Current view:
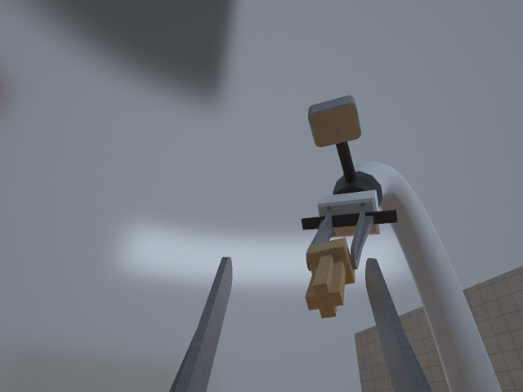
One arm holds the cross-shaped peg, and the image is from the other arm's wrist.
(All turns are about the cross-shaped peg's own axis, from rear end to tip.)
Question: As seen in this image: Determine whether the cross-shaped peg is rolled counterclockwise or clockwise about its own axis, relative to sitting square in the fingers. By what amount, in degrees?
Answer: Counterclockwise, 7 degrees
